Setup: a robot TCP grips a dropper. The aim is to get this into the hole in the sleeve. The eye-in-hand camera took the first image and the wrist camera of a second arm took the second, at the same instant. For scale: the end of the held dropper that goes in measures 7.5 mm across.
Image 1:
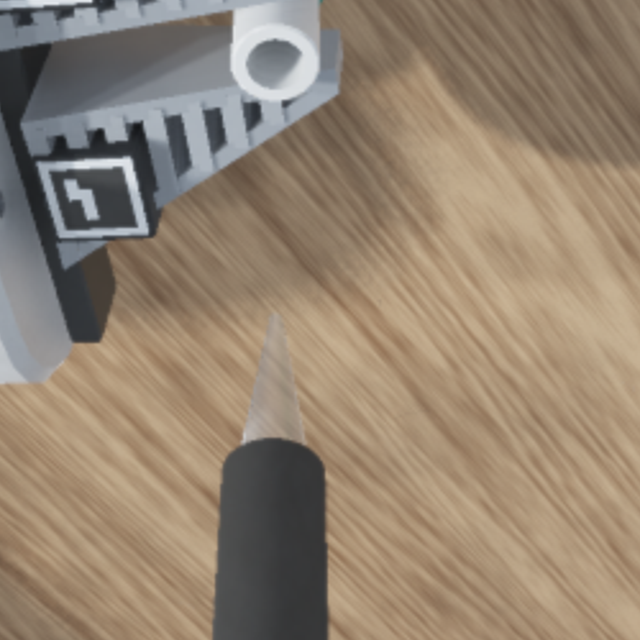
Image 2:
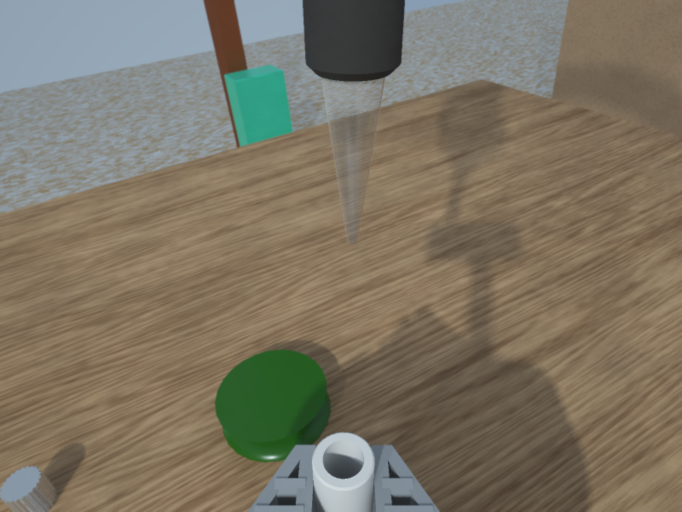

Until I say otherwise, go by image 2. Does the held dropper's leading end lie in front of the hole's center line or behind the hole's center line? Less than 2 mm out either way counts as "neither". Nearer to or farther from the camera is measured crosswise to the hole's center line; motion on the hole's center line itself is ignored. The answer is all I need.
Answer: neither
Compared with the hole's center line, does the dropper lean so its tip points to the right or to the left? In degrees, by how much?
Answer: 0°
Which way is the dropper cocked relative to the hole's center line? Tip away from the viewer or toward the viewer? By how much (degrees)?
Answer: 0°
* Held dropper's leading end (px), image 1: [276, 318]
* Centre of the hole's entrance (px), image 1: [275, 64]
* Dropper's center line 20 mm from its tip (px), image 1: [273, 445]
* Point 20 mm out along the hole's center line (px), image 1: [274, 143]
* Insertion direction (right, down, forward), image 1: [0.03, -0.62, 0.79]
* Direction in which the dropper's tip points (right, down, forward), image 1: [0.03, -0.62, 0.79]
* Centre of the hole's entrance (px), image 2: [343, 458]
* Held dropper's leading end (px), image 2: [352, 240]
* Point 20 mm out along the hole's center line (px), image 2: [342, 396]
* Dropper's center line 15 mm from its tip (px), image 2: [352, 138]
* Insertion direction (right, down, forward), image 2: [0.01, 0.82, 0.57]
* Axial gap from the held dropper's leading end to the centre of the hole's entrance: 53.4 mm
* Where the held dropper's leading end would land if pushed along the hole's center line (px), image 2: [351, 456]
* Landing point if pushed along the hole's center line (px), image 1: [280, 73]
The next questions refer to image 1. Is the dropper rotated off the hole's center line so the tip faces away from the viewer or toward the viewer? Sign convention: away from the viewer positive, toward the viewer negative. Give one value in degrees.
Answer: 0
